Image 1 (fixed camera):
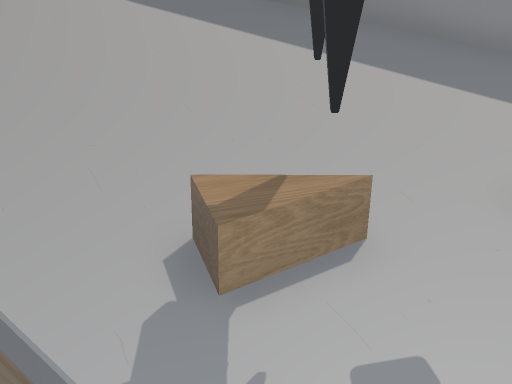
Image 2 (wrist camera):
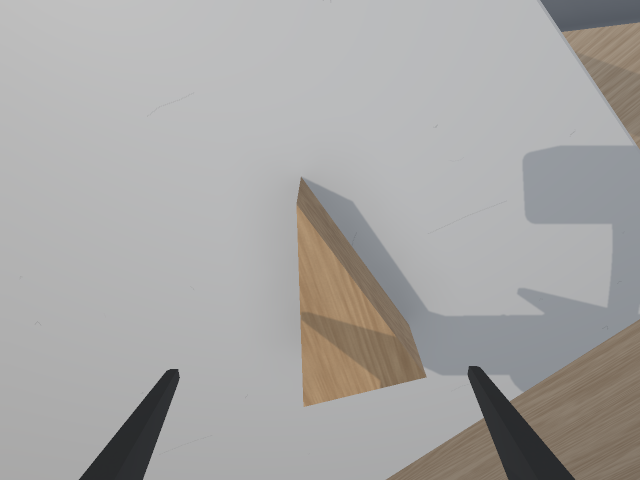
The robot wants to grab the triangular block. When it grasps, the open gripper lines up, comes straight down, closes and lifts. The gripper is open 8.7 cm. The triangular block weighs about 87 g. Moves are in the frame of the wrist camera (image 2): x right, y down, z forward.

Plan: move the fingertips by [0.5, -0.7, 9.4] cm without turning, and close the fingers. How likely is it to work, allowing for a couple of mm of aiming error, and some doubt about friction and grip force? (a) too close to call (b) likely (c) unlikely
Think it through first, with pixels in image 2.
Open fingertips: [249, 303] and [413, 301]
Their height above the table: 1.5 cm
Way in: clear.
The fingers overlap it by 2.9 cm from their tips.
Width at the pads: 4.5 cm
Once gripped, the pads press on it about 15° from head-on.
Weight: about 87 g
Center of mass: [342, 312], 0.3 cm horizontally from the middle of where it's gripped
The pads can hold that.
Answer: b
